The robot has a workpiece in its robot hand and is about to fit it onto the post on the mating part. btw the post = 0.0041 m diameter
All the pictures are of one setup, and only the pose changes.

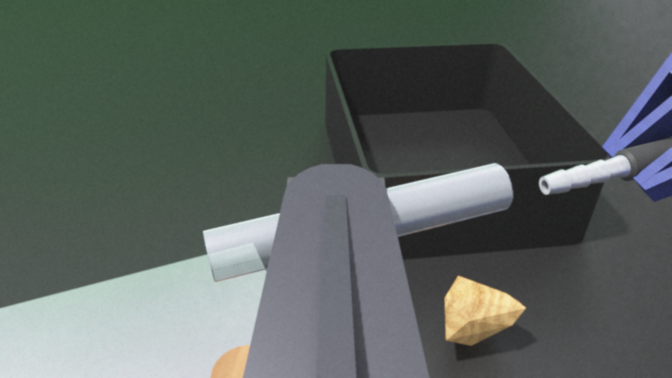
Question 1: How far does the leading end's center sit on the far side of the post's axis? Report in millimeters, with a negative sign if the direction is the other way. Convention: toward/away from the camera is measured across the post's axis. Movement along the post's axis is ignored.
+2.0

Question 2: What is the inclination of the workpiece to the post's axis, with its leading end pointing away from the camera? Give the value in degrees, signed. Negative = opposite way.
-1

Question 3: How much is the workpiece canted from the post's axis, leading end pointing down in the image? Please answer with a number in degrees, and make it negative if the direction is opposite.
0
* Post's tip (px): (544, 185)
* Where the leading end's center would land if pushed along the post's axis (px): (535, 177)
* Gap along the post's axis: 7.2 mm

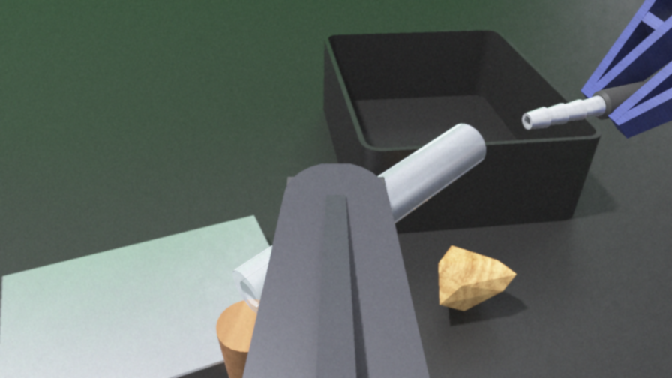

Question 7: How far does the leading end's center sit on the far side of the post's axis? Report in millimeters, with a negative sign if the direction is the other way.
+1.9

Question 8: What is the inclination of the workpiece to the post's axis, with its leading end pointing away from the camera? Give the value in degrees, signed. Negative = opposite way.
+16

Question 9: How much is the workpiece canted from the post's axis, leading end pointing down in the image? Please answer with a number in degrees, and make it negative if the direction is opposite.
-17
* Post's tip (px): (527, 121)
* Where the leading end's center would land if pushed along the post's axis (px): (523, 131)
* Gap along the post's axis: 12.1 mm

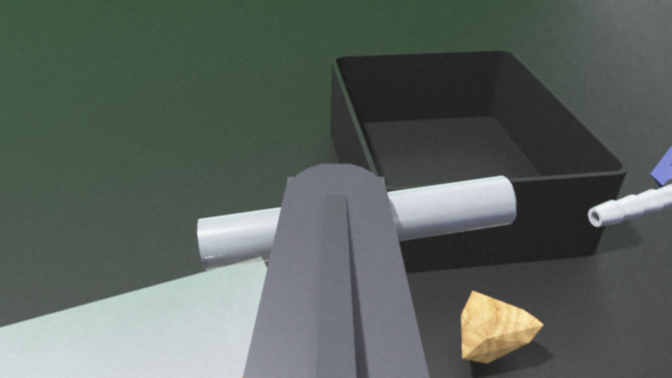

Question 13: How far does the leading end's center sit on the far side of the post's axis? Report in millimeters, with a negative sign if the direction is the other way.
+4.8

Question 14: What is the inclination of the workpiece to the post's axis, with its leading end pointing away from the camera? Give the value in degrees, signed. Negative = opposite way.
-8

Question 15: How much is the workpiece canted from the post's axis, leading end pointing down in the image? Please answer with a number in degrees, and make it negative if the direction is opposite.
+6
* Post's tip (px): (595, 217)
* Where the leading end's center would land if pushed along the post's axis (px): (565, 184)
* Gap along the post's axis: 12.0 mm

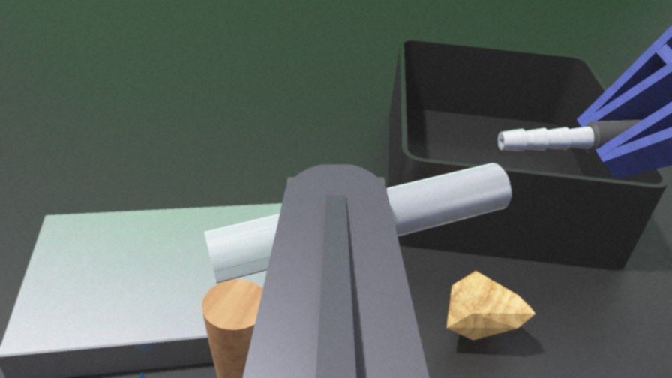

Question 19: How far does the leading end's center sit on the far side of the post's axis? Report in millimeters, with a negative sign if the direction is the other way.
-1.0

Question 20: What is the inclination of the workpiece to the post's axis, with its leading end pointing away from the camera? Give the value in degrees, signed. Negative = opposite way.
+10

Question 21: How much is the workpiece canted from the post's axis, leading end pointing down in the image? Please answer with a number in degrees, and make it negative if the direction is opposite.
-10
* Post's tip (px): (501, 141)
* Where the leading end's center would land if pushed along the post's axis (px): (504, 185)
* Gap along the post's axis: 1.1 mm

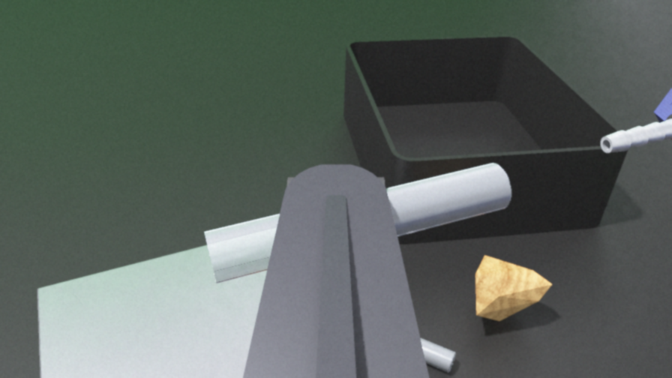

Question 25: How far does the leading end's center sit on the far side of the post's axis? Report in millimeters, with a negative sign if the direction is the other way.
-2.4

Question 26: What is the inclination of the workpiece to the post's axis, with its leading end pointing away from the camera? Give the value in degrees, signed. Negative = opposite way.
0

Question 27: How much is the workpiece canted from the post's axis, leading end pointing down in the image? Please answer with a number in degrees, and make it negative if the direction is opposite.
0
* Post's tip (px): (606, 144)
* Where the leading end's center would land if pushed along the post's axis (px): (618, 155)
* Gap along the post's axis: 26.1 mm

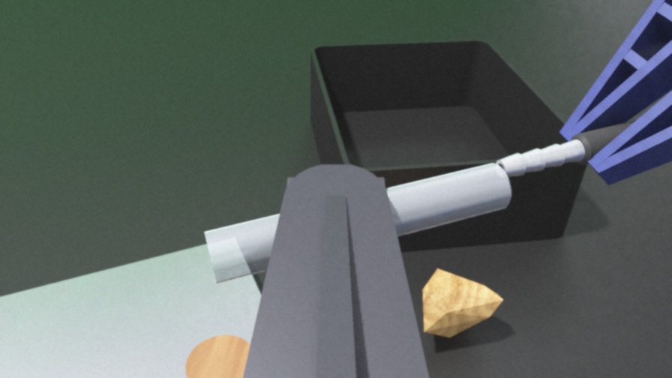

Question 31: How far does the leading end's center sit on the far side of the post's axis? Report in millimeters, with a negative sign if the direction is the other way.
-0.2

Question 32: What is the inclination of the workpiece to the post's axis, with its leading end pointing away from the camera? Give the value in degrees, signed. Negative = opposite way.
0

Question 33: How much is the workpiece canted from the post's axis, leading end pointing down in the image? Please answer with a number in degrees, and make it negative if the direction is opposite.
0
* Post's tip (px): (500, 168)
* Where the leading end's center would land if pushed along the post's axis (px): (505, 184)
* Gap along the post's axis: 1.3 mm

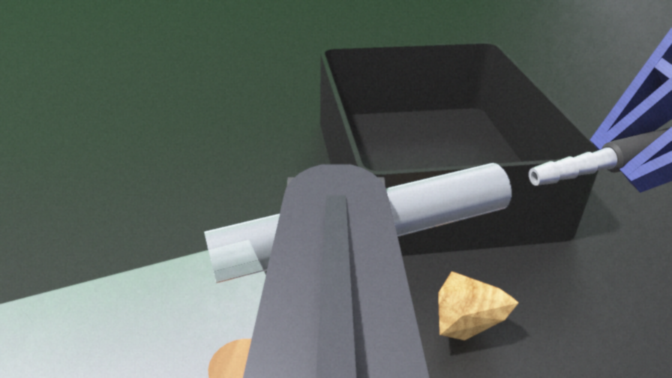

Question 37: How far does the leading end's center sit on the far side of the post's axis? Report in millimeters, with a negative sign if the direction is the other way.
0.0

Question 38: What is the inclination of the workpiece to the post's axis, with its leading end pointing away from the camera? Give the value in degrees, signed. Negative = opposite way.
0

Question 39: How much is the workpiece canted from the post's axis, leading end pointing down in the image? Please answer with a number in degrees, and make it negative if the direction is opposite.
0
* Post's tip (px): (534, 176)
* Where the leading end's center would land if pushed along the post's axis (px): (534, 176)
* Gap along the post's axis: 7.4 mm
